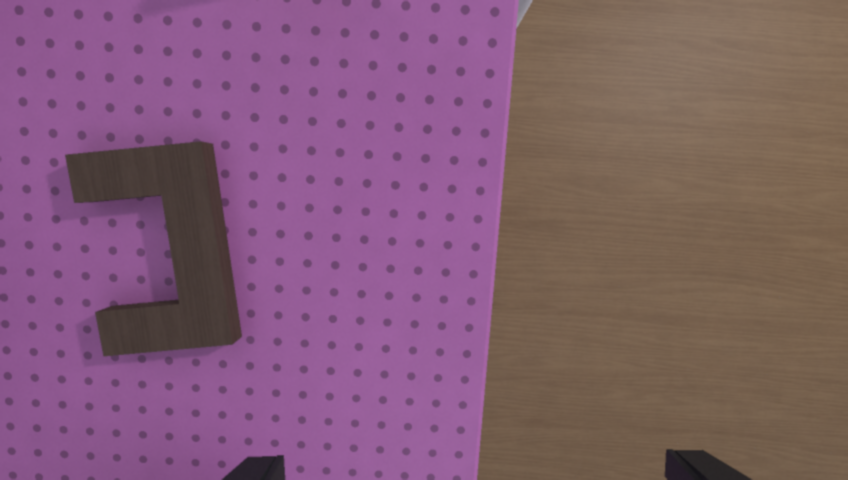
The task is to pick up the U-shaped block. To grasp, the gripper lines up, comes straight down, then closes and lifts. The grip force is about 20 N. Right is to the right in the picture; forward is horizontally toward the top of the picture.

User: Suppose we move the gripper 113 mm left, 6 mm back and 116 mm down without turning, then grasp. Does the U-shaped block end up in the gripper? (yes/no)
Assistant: no

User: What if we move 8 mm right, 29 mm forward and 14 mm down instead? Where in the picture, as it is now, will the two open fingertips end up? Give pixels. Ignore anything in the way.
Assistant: (331, 320) and (674, 315)

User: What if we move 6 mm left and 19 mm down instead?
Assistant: (285, 421) and (601, 416)

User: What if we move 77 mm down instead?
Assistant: (346, 343) and (558, 340)

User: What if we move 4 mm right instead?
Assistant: (302, 467) and (681, 462)
